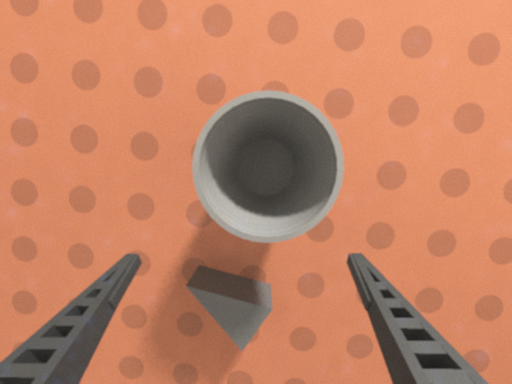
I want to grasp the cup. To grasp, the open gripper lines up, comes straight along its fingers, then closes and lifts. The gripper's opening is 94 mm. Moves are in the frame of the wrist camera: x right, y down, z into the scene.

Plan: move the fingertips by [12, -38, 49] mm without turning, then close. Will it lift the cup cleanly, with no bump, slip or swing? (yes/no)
yes

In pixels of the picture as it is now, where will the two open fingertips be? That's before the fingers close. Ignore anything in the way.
[194, 181] and [336, 179]
